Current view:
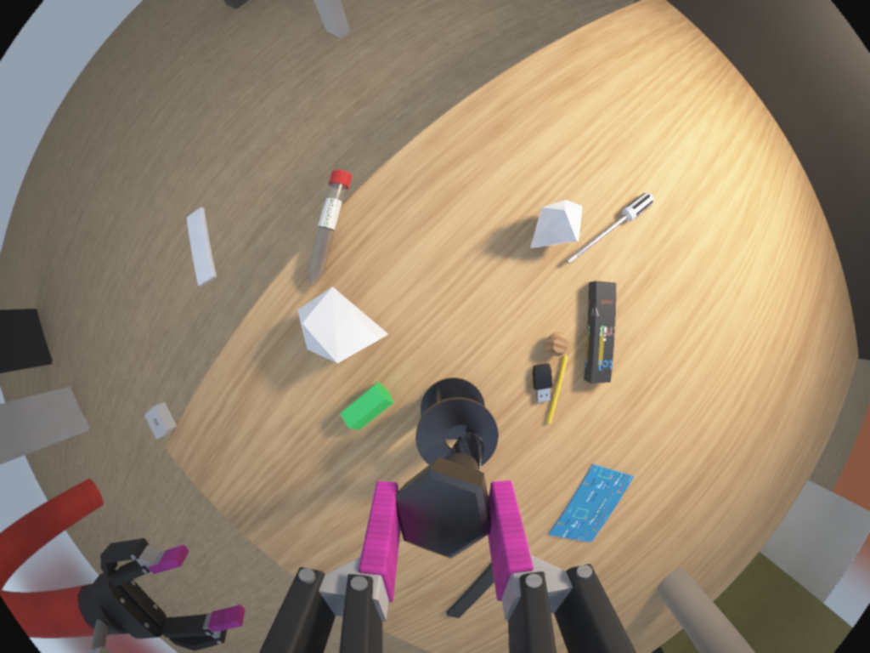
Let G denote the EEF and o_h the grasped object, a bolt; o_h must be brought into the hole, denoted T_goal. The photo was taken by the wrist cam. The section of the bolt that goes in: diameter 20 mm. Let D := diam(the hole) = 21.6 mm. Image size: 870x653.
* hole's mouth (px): [461, 439]
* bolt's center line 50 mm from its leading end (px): [461, 468]
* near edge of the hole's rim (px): [458, 425]
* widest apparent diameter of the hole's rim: 31 px
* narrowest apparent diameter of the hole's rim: 28 px
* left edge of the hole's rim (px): [445, 442]
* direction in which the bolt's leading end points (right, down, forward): [0.19, 0.14, 0.97]
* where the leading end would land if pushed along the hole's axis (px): [468, 441]
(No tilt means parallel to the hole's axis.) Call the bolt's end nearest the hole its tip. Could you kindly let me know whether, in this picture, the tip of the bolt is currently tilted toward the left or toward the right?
The tip is tilted toward the right.
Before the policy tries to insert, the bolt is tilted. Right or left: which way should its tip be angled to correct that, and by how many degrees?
Left, 8 degrees
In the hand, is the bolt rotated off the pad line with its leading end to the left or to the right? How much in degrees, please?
right, 11 degrees
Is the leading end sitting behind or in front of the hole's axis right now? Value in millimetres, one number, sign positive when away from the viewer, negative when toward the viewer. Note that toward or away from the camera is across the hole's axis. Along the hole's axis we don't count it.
2.5
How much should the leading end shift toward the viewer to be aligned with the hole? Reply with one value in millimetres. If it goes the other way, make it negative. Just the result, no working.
2.5
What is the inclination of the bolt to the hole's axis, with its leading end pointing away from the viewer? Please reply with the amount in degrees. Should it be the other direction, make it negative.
13
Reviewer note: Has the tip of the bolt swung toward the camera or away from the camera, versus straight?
The tip has swung 13° away from the camera.
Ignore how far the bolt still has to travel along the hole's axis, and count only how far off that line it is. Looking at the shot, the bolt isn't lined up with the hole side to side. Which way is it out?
Right
